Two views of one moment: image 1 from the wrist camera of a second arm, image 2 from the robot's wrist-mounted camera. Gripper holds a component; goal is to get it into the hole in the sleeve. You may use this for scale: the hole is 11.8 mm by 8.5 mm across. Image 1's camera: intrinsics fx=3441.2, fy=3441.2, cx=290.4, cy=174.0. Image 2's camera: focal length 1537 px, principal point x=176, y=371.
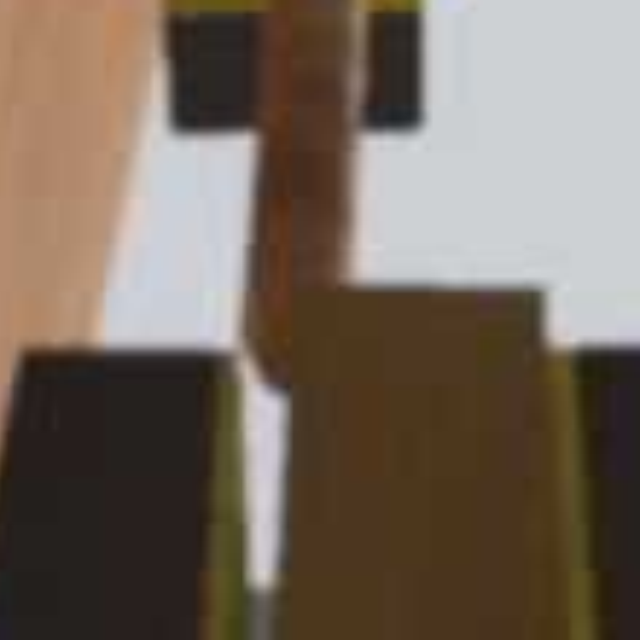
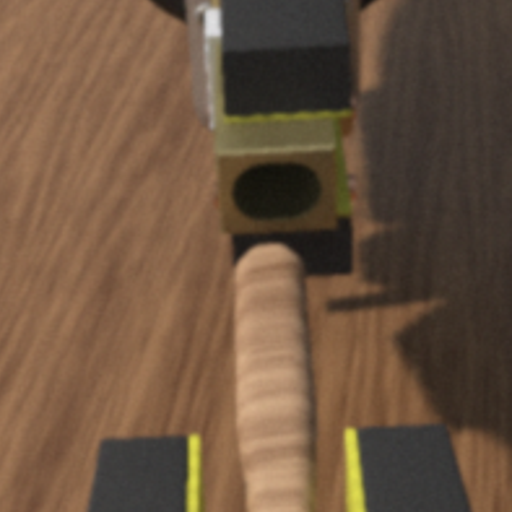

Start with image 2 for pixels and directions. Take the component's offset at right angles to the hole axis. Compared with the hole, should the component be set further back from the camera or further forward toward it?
Further forward
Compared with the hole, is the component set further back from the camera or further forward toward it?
Further back
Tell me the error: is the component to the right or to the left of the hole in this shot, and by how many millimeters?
To the left, 1.5 millimeters
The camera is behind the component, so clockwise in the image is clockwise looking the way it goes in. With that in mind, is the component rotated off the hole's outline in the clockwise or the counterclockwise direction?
It's rotated off in the counterclockwise direction.
